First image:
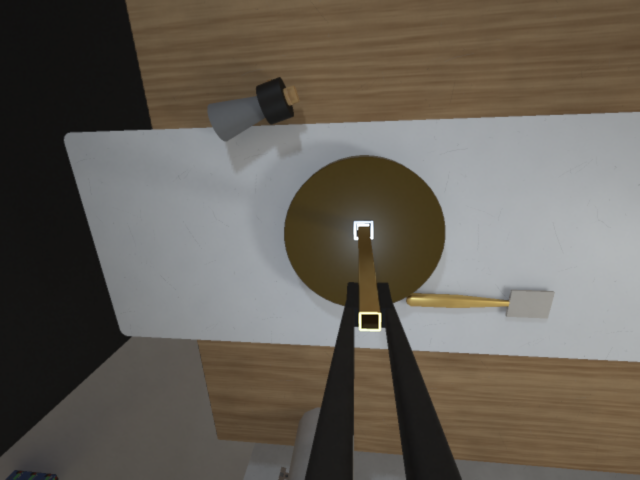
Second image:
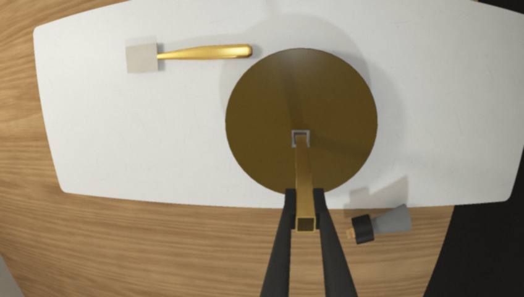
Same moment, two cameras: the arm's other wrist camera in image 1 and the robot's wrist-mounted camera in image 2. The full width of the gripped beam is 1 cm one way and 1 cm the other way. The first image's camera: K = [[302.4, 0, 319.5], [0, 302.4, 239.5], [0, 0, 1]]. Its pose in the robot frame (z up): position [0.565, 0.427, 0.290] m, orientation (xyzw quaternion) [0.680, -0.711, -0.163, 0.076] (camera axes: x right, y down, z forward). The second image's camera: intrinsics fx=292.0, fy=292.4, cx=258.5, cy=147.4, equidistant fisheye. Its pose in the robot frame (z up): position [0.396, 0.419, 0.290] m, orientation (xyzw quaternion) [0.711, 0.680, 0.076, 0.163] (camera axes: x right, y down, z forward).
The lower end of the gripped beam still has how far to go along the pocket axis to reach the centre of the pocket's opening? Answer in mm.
Hard to tell from this far: about 0 to 28 mm. A closer look would help.
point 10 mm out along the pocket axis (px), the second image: (301, 142)
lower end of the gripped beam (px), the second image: (300, 139)
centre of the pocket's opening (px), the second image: (300, 138)
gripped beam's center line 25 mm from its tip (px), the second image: (301, 148)
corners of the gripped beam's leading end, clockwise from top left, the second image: (295, 134), (306, 134), (306, 144), (295, 144)
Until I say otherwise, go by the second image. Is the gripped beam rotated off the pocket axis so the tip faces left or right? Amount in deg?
0°
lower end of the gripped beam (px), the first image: (363, 231)
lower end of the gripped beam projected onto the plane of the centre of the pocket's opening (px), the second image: (300, 138)
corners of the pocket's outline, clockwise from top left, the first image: (357, 224), (369, 224), (369, 236), (357, 236)
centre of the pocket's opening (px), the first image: (363, 230)
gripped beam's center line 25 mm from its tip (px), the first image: (364, 240)
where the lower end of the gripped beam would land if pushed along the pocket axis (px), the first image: (363, 230)
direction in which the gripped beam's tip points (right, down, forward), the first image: [0.11, -0.33, 0.94]
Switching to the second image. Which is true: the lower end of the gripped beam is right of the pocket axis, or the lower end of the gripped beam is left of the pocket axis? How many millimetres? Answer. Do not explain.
0 mm
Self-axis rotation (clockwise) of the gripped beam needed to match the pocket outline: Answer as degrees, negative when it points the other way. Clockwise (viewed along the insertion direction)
0
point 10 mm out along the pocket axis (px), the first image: (363, 233)
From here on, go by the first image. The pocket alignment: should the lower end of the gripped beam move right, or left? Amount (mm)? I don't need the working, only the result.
0 mm
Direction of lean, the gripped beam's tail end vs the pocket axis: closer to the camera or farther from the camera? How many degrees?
0°
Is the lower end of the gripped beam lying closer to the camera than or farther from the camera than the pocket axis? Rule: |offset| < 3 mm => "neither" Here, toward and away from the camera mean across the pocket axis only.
neither
